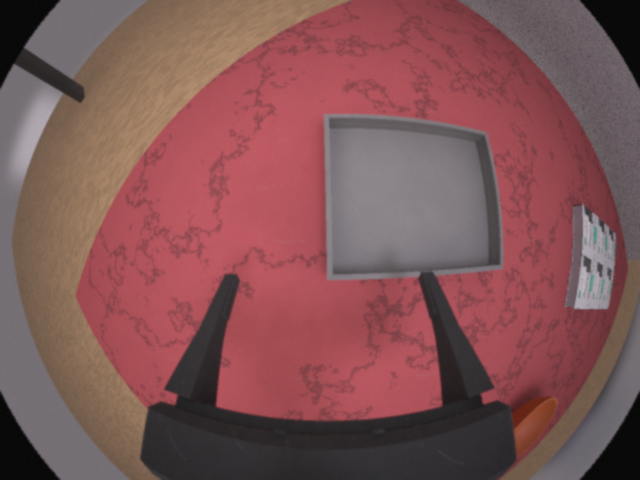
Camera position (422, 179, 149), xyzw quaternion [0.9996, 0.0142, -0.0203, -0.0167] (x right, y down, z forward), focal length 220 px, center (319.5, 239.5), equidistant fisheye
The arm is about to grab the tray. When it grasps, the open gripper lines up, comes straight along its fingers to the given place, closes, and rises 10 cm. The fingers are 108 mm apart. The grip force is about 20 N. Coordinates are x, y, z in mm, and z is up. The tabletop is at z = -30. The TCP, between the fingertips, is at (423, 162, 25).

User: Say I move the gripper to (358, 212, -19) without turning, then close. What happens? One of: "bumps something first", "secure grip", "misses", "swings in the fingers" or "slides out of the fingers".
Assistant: bumps something first

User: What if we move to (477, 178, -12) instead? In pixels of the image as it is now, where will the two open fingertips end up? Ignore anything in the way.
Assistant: (330, 251) and (460, 248)

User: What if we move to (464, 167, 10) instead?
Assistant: (308, 269) and (460, 263)

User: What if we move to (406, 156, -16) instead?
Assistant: (240, 276) and (377, 276)

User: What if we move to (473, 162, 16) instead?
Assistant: (322, 279) and (474, 271)
